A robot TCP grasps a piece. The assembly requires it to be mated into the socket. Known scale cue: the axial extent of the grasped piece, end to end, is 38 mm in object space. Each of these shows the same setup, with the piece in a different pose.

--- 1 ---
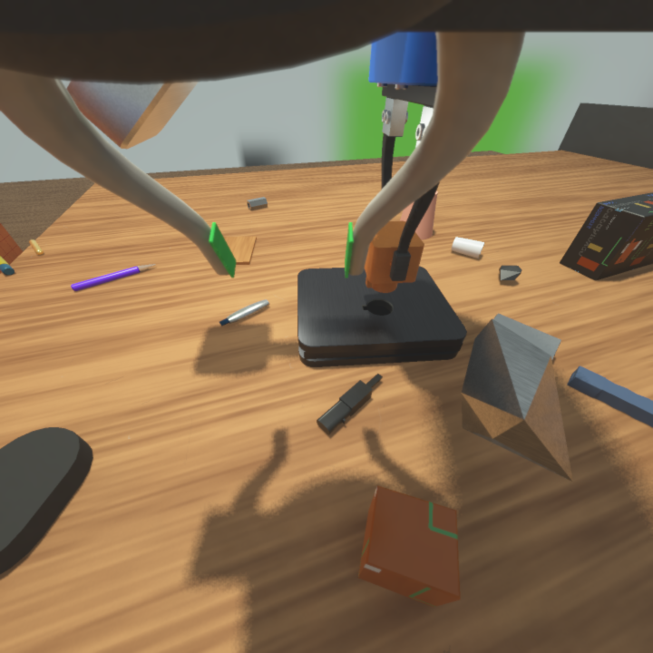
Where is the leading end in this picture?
(383, 285)

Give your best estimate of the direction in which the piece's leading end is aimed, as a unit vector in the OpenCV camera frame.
[-0.01, 0.74, 0.67]

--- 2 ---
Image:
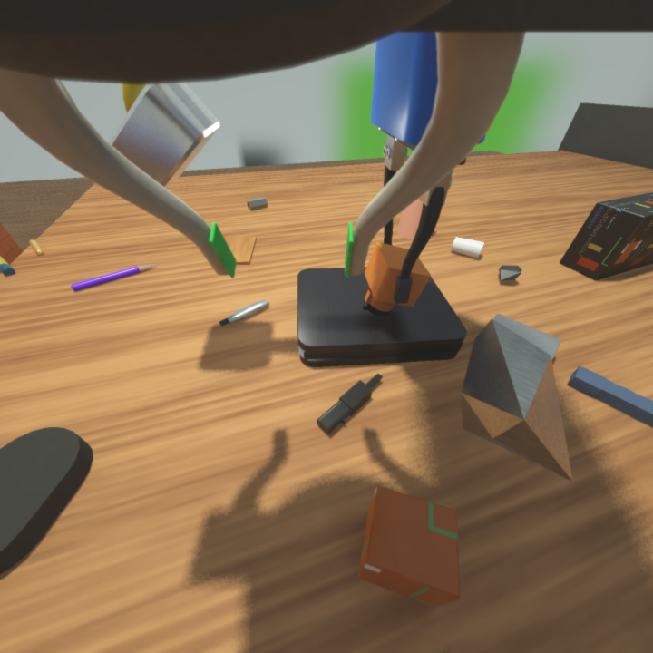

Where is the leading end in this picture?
(380, 304)

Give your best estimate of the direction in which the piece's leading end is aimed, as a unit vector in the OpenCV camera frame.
[-0.26, 0.75, 0.61]
